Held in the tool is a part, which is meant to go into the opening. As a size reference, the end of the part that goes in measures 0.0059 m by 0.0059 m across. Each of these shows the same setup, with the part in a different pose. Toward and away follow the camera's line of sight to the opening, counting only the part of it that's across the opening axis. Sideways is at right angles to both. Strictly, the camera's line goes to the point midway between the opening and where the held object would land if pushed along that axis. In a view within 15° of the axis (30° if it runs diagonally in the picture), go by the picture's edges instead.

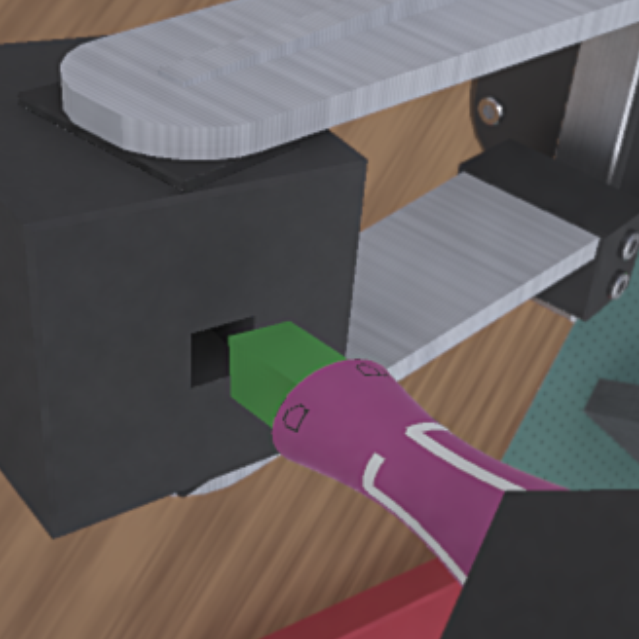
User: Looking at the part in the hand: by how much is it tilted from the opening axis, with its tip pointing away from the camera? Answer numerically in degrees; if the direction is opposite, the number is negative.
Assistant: 8
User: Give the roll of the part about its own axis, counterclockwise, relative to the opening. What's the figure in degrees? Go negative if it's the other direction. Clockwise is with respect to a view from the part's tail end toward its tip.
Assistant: -2
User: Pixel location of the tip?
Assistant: (258,357)
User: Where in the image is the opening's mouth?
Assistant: (223,352)

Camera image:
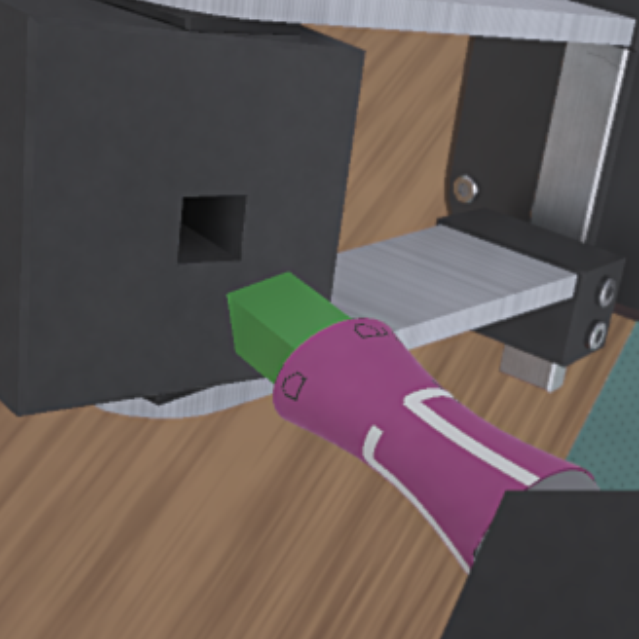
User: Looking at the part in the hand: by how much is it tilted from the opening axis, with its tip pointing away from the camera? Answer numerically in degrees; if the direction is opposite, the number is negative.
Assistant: -2
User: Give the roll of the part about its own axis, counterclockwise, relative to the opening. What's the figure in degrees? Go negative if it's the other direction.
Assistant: 16
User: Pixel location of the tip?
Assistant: (260,310)
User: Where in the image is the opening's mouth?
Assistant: (213,229)

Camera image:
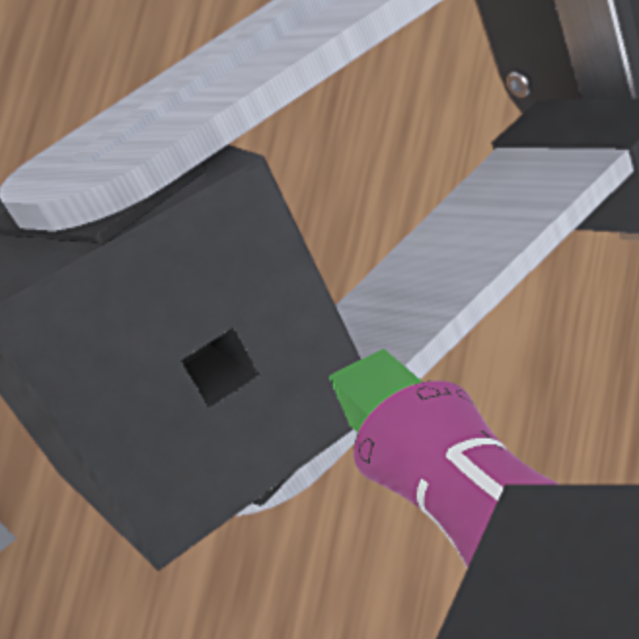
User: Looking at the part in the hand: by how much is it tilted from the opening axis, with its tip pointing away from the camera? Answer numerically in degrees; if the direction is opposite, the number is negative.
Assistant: 5
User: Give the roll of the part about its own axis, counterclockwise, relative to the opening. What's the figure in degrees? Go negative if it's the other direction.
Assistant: -3
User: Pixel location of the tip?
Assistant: (365,385)
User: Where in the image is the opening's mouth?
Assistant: (221,368)

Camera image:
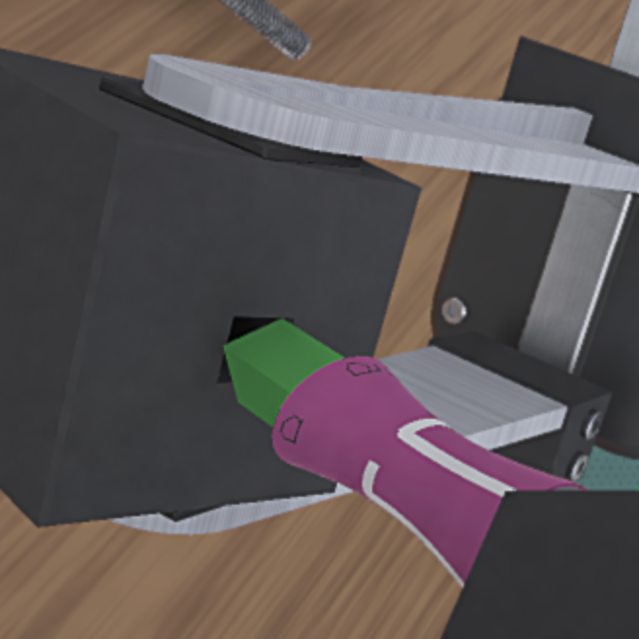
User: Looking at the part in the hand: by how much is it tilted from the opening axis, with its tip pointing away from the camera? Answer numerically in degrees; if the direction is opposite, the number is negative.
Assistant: 1
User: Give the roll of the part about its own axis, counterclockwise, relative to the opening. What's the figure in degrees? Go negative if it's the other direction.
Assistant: 28
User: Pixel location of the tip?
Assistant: (258,359)
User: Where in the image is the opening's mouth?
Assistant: (256,350)

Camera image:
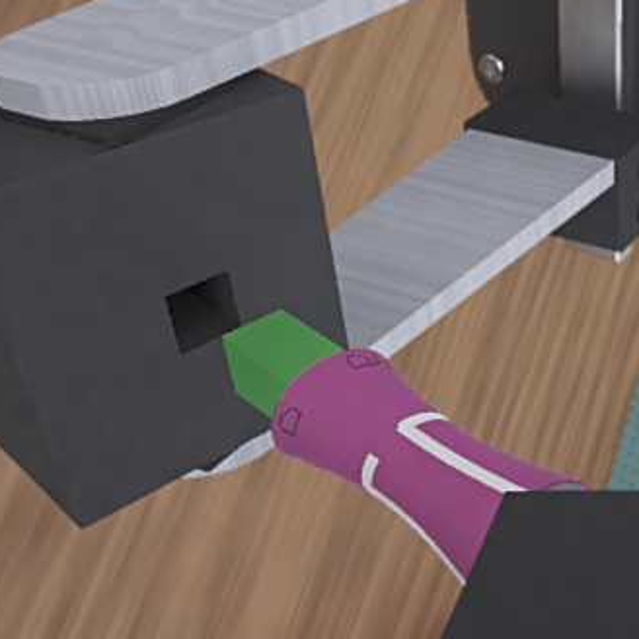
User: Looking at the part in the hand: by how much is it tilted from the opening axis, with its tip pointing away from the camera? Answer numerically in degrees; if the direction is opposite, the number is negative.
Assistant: 0
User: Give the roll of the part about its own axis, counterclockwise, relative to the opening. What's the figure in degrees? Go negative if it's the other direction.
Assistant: 0
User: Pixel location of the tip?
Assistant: (257,349)
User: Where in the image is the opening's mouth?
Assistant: (204,312)

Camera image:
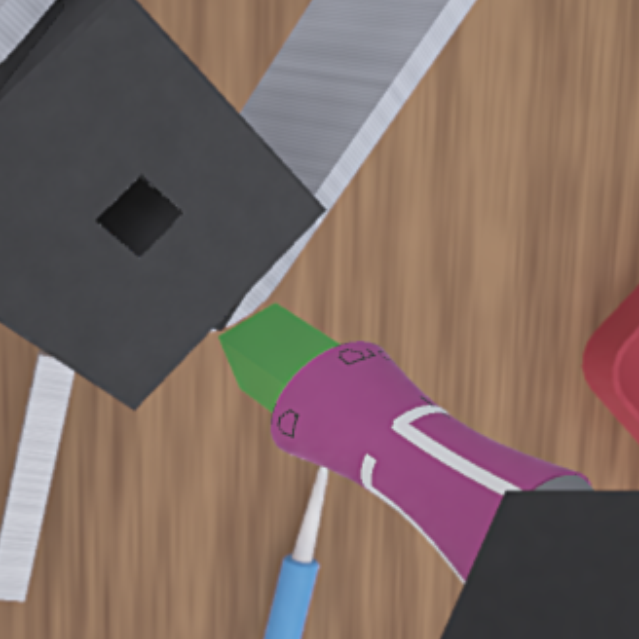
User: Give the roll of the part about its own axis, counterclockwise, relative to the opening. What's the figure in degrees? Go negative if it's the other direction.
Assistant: -23
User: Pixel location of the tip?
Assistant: (255,344)
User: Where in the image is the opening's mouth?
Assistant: (140,217)

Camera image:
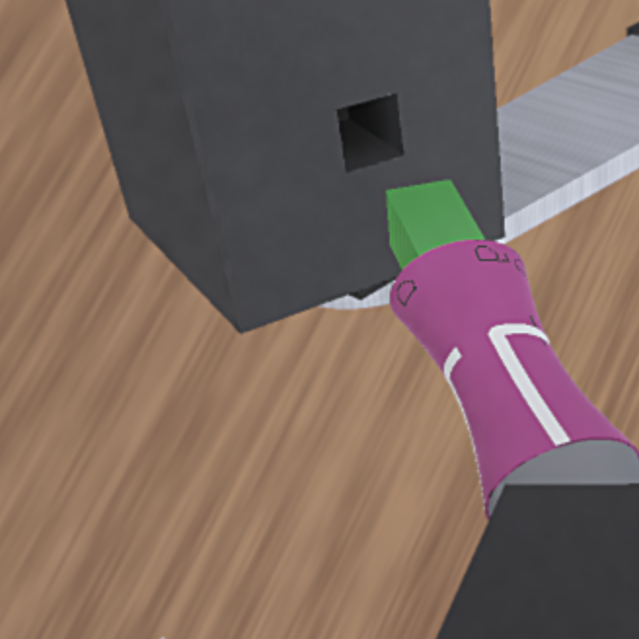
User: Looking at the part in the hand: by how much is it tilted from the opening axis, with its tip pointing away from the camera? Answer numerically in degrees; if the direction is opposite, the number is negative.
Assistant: 4
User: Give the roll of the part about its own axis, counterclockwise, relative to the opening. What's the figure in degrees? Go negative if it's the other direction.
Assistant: 0
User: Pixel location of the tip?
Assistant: (419,211)
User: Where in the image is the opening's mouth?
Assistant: (371,133)

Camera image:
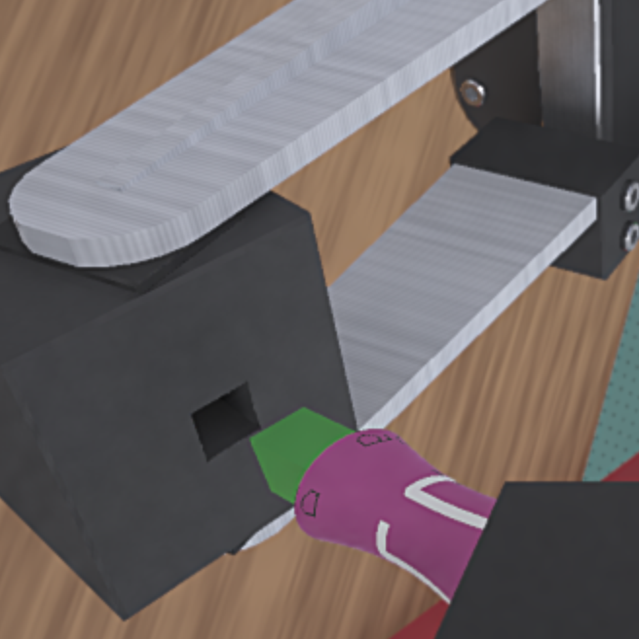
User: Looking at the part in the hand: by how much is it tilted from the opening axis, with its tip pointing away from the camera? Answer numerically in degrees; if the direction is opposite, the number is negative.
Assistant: 13
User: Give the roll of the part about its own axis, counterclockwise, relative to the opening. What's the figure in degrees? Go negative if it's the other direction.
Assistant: -1
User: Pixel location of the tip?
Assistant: (285,448)
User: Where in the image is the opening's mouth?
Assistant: (227,421)
